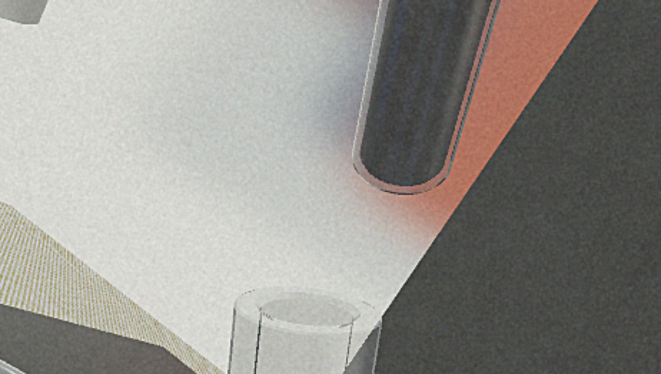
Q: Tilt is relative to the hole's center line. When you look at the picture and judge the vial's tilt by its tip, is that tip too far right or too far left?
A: The tip is too far left.
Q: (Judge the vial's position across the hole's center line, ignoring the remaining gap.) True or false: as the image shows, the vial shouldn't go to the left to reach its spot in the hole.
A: False
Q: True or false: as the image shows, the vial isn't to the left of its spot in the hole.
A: True
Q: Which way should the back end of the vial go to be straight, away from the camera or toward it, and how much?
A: Away from the camera, 30 degrees.
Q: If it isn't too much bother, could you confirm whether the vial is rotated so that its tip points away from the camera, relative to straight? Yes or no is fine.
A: Yes
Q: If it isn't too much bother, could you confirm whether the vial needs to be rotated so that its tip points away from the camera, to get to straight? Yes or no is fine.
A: No
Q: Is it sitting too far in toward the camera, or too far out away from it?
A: Too far in toward the camera
